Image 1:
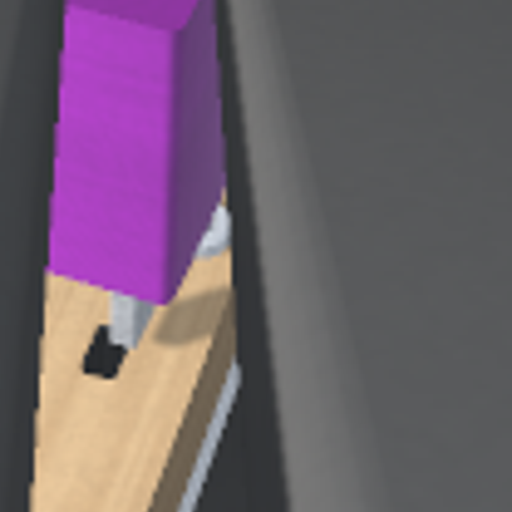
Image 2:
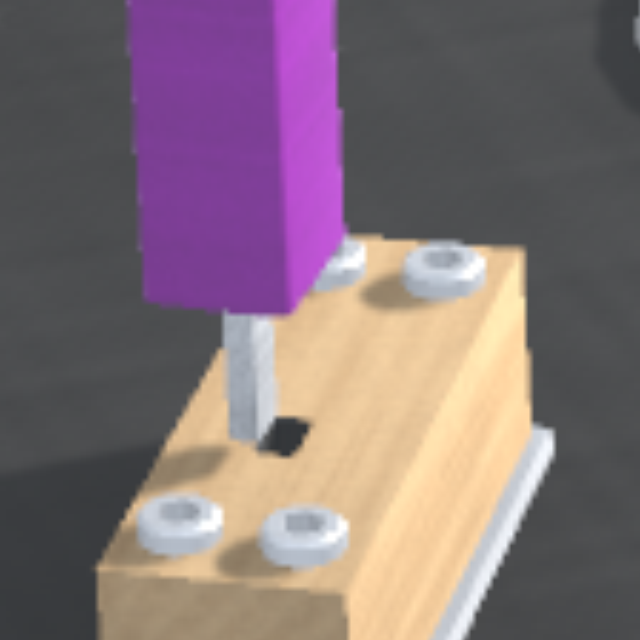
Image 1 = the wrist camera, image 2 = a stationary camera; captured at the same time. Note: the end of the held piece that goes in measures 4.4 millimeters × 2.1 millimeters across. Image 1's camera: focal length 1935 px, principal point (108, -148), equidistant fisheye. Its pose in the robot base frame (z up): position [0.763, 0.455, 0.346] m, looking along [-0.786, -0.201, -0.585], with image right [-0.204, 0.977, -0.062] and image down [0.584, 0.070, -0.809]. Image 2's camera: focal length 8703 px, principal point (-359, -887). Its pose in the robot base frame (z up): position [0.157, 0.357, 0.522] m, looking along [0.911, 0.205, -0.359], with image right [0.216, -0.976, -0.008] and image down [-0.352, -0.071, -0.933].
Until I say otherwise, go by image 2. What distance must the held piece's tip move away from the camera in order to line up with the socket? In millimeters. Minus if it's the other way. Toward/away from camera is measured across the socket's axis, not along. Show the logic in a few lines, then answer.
Image 2: leading end at (253, 427), socket at (283, 436)
Image 1: leading end at (132, 326), socket at (107, 351)
Let g be the gap along the axis, d the offset away from image 2's camera, and s the offset to the right in image 2
s ≈ -1.9 mm
In image 2 it looks 0.7 mm out along the axis: 0.88 g + 0.48 d = 0.7
In image 1 it looks 2.0 mm out along the axis: 0.62 g - 0.79 d + 0.01 s = 2.0
Solving: g = 1.5 mm, d = -1.4 mm
Answer: +1.4
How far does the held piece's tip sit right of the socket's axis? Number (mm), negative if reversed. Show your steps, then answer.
Leading end at (253, 427), socket at (283, 436)
Gap along the axis ≈ 1.5 mm
Pushed straight in, it lands at (254, 447)
Its miss has a component of 28.9 px left
Scale that way ≈ 14.88 px/mm
Offset = 28.9 / 14.88 = 1.9 mm
Answer: -1.9
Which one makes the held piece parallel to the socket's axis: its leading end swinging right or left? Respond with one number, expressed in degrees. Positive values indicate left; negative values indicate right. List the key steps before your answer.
Leading end at (253, 427)
20 mm back along its center line: (239, 159)
If it were straight, that would be at (235, 159)
The difference has a component of 3.3 px right
At about 15.08 px/mm, that's 3.3 / 15.08 = 0.2 mm
Its tail end leans asin(0.2 / 20) = 1° that way, so its leading end points left
Answer: -1
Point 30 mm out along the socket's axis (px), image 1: (112, 77)
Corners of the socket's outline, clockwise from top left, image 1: (100, 323), (133, 332), (114, 379), (80, 370)
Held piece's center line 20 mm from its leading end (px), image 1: (135, 151)
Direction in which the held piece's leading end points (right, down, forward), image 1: [0.00, 0.79, 0.61]
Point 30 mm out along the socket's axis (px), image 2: (257, 34)
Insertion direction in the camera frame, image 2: [0.08, 0.94, 0.33]
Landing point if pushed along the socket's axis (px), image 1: (132, 338)
